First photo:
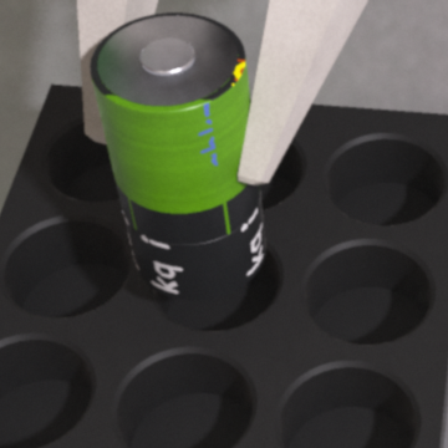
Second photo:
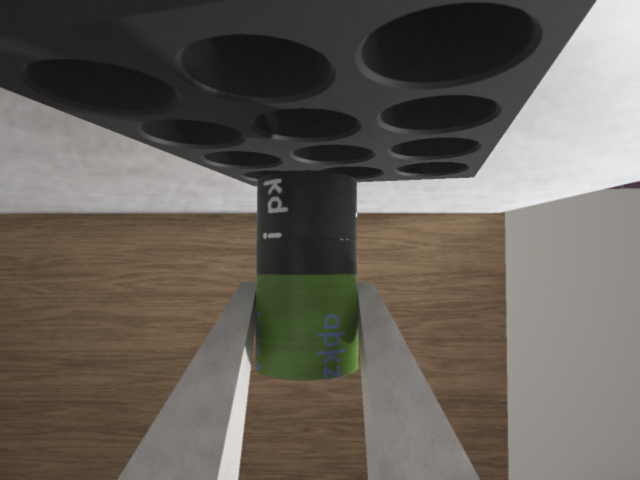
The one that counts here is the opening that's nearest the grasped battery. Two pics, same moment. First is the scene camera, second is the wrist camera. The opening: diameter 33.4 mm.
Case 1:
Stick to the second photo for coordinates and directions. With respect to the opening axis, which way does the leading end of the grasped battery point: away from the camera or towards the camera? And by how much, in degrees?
Away, 2°
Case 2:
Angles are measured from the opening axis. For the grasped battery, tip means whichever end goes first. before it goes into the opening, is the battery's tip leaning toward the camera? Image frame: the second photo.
no
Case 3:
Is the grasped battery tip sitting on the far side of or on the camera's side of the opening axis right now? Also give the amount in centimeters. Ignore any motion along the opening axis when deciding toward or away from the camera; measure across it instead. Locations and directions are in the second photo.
Far side, 0.49 cm
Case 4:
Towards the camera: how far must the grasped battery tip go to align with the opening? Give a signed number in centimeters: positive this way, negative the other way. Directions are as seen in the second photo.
0.49
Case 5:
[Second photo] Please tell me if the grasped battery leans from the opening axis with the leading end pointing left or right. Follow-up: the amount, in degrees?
0°
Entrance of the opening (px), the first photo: (216, 277)
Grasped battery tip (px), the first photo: (200, 251)
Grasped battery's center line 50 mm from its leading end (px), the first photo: (174, 98)
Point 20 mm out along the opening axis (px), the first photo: (206, 228)
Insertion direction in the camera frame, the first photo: [-0.01, 0.59, 0.81]
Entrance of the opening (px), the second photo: (306, 127)
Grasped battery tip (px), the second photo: (307, 181)
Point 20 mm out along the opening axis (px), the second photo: (306, 189)
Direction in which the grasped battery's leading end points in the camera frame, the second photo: [0.00, -1.00, 0.07]
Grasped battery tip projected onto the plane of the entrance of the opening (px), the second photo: (307, 131)
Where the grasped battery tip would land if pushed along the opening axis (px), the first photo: (208, 291)
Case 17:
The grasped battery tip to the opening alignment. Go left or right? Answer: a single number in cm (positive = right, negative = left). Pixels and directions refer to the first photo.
0.26
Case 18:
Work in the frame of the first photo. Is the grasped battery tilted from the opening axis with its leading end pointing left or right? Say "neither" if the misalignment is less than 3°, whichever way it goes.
neither
